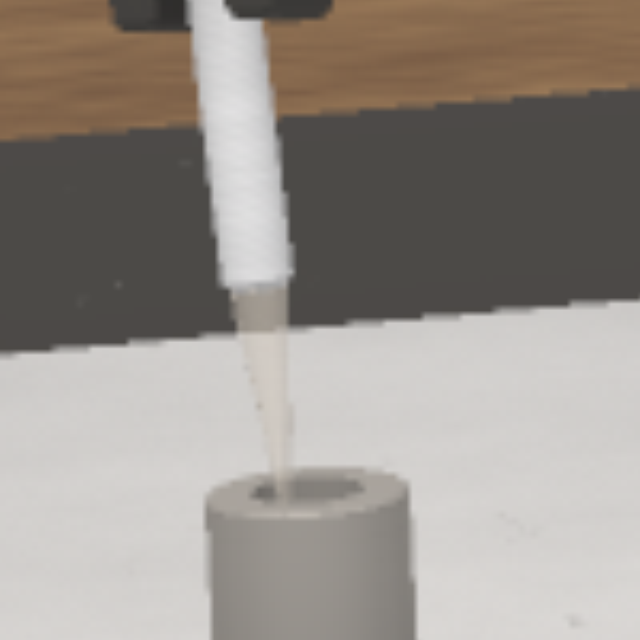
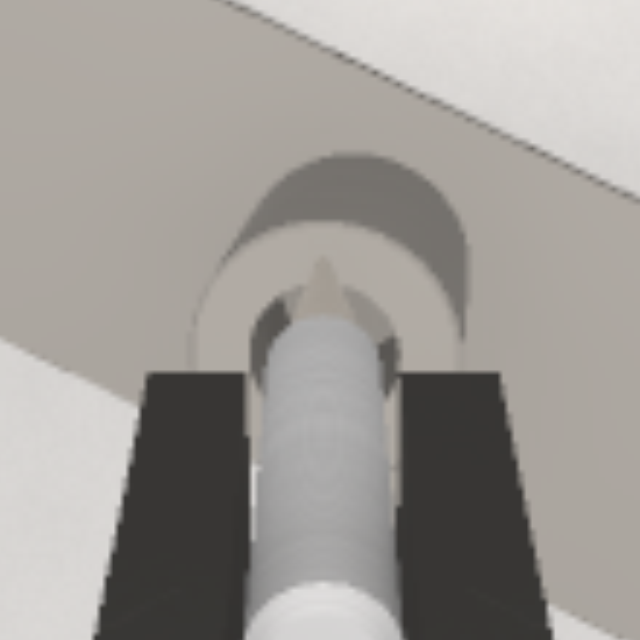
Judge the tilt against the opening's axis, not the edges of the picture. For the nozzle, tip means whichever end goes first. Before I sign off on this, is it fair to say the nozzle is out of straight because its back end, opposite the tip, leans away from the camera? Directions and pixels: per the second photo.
Yes
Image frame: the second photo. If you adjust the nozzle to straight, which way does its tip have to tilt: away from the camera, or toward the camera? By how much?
Away from the camera, 2 degrees
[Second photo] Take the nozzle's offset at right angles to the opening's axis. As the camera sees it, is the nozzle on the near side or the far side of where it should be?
the near side
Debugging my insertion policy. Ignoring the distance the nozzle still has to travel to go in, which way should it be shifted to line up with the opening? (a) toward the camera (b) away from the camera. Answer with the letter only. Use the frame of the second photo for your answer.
b
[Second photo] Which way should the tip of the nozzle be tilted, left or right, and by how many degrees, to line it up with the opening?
Right, 6 degrees
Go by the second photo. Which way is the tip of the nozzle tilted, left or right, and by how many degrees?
Left, 6 degrees
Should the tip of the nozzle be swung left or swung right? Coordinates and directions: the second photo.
It should be swung right.
